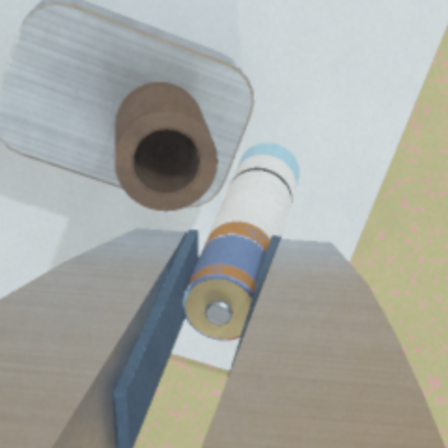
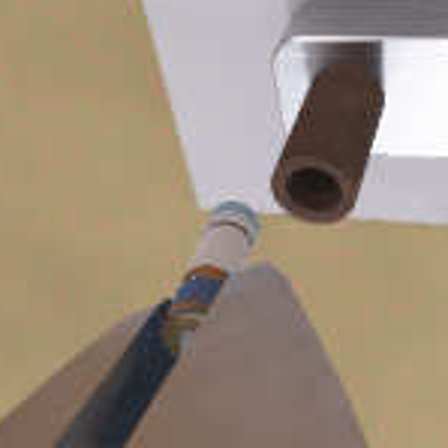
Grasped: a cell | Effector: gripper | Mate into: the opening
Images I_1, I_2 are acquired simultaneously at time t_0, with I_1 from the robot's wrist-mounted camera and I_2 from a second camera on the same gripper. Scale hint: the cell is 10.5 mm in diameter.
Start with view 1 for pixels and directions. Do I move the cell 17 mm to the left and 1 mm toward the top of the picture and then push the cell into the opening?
No. Swing the cell's rear end 16° to the right and 12° toward the top of the picture, pivoting on its tip. Then make that move, and slide it straight in.
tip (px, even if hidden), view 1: (269, 169)
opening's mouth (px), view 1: (166, 162)
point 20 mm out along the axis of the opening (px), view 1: (172, 190)
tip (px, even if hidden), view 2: (234, 223)
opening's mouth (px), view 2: (312, 191)
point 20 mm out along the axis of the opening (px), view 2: (287, 260)
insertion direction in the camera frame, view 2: [0.25, -0.67, 0.70]
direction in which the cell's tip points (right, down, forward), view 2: [0.10, -0.42, 0.90]
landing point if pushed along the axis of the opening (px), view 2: (241, 207)
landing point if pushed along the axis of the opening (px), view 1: (265, 163)
